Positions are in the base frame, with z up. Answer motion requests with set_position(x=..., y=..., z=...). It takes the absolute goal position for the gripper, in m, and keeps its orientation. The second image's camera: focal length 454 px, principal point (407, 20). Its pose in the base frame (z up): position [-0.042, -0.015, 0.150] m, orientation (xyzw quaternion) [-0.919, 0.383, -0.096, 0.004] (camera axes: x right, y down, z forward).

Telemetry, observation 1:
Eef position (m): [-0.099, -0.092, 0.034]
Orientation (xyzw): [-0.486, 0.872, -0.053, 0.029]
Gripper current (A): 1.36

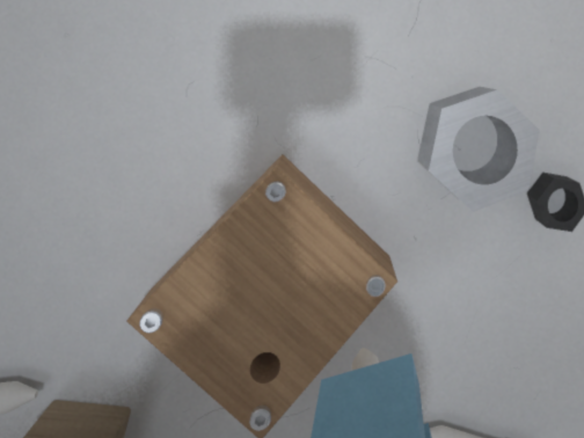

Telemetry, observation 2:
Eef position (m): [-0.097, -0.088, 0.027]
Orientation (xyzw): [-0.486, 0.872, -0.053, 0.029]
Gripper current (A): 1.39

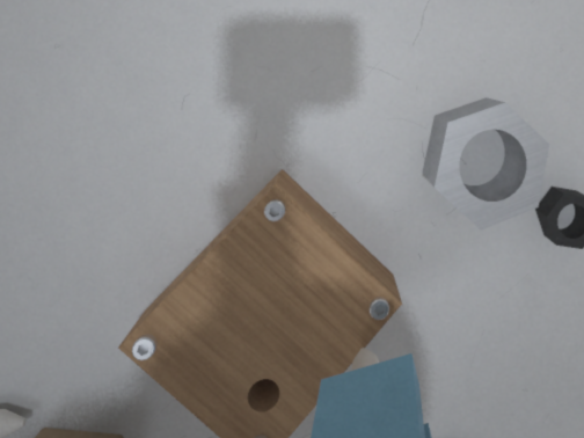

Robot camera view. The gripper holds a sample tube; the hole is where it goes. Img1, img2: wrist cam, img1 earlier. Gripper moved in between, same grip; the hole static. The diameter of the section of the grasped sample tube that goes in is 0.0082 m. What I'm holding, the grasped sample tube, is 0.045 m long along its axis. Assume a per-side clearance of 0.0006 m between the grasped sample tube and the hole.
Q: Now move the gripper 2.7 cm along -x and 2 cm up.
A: set_position(x=-0.124, y=-0.088, z=0.047)

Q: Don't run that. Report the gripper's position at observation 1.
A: [-0.099, -0.092, 0.034]
